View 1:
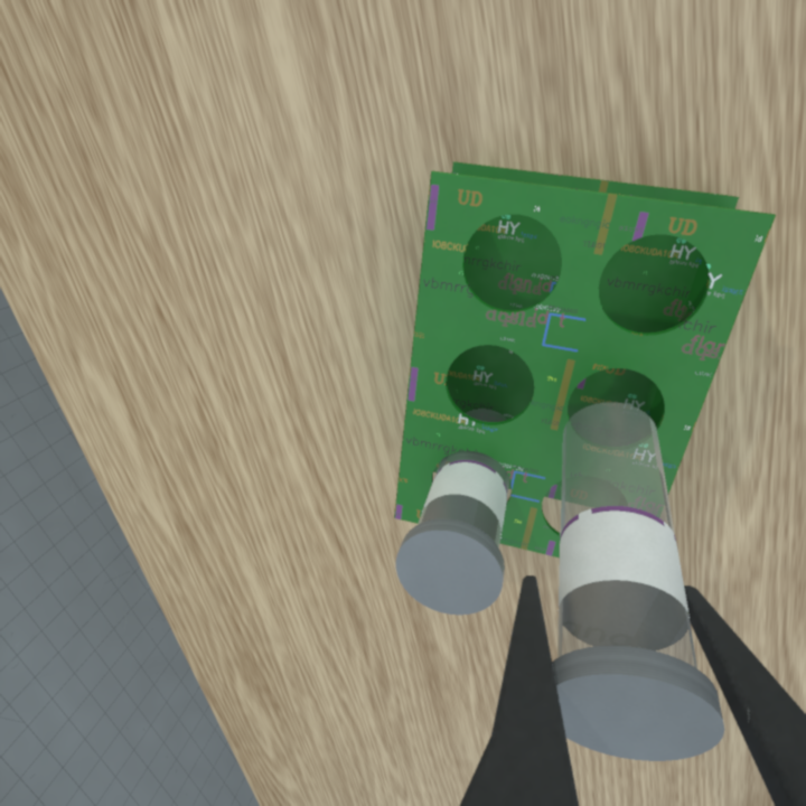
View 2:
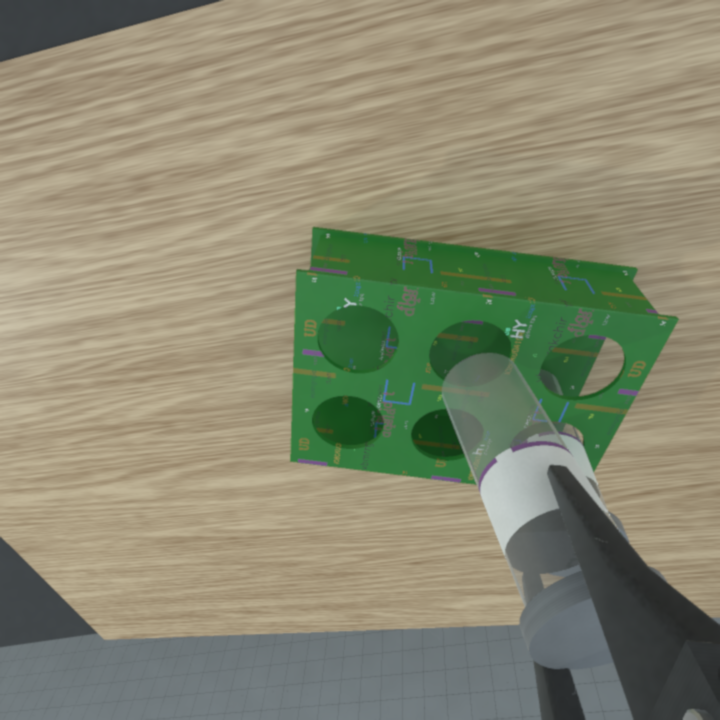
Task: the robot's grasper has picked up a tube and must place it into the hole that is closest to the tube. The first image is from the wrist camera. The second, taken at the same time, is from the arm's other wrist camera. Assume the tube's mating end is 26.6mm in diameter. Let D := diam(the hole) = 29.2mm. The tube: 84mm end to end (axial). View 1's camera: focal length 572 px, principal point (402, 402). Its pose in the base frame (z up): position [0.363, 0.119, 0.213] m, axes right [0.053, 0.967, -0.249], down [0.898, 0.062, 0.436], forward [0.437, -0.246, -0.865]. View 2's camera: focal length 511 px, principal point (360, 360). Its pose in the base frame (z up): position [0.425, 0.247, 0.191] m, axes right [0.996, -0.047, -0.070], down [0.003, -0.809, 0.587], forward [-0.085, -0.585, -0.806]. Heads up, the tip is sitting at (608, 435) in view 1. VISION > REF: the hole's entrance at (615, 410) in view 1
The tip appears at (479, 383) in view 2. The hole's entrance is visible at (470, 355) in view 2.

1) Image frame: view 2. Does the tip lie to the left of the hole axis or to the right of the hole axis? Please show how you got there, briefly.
Tip at (479, 383), hole at (470, 355)
Gap along the axis ≈ 13.3 mm
Pushed straight in, it lands at (475, 360)
Its miss has a component of 3.9 px to the right
Scale that way ≈ 2.86 px/mm
Offset = 3.9 / 2.86 = 1.4 mm
Final answer: Right

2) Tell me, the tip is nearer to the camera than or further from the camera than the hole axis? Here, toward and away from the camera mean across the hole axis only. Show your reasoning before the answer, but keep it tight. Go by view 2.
View 2: tip at (479, 383), hole at (470, 355)
View 1: tip at (608, 435), hole at (615, 410)
Let g be the gap along the axis, d the offset away from view 2's camera, and s the offset to the right in view 2
s ≈ 1.4 mm
In view 2 it looks 10.1 mm out along the axis: 0.59 g + 0.81 d - 0.01 s = 10.1
In view 1 it looks -2.8 mm across the axis (right is positive): -1.0 d - 0.01 s = -2.8
Solving: g = 13.3 mm, d = 2.8 mm
Final answer: Further
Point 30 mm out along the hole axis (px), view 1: (622, 459)
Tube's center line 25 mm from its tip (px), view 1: (613, 495)
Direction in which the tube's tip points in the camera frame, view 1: [0.23, -0.60, 0.77]
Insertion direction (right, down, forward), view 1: [0.25, -0.44, 0.86]
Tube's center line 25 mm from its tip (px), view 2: (505, 435)
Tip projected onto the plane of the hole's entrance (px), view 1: (606, 415)
